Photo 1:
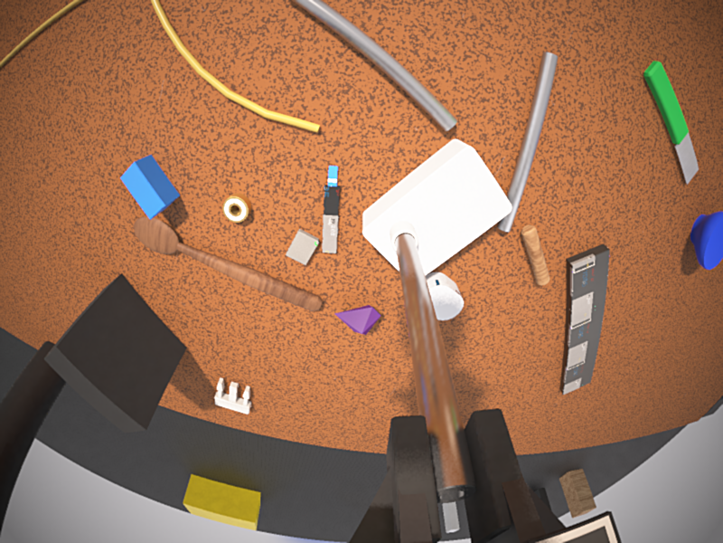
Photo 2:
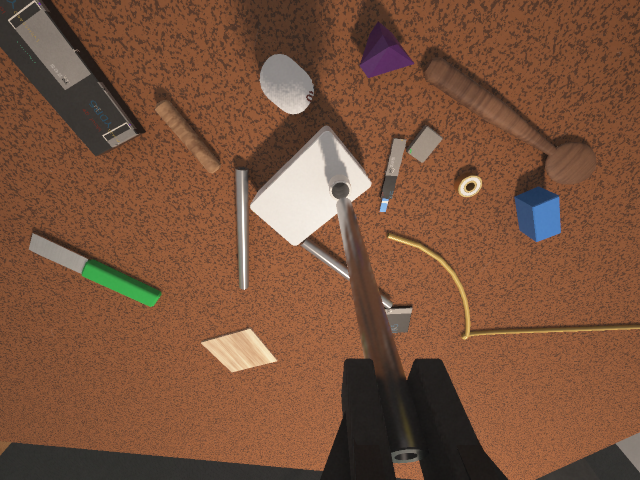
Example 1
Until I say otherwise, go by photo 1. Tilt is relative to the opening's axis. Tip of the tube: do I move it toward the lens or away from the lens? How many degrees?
Toward the lens, 3.2°
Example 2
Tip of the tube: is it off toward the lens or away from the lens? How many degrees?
Away from the lens, 3.2°
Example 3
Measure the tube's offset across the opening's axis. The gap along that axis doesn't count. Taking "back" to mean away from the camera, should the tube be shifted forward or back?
back
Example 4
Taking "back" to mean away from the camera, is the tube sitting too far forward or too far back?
too far forward
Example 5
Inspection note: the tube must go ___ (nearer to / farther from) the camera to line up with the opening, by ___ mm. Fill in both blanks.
Farther from, 5 mm
